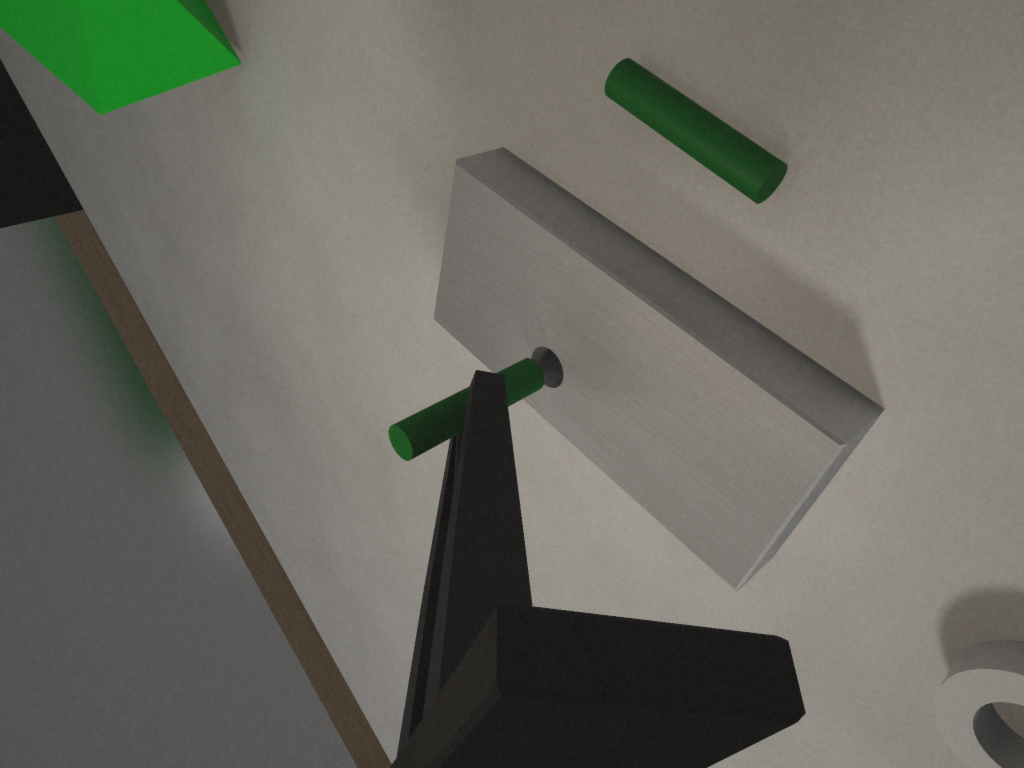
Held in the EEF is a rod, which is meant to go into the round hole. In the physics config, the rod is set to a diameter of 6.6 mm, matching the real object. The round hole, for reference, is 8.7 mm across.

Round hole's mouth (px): (547, 367)
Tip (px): (531, 374)
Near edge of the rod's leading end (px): (541, 369)
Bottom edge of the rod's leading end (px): (539, 389)
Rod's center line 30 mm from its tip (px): (405, 440)
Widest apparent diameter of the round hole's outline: 44 px
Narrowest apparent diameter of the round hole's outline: 28 px
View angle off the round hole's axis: 51°
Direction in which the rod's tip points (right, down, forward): [0.72, -0.38, 0.58]
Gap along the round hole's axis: 4.5 mm
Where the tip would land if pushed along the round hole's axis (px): (548, 365)
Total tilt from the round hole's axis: 0°
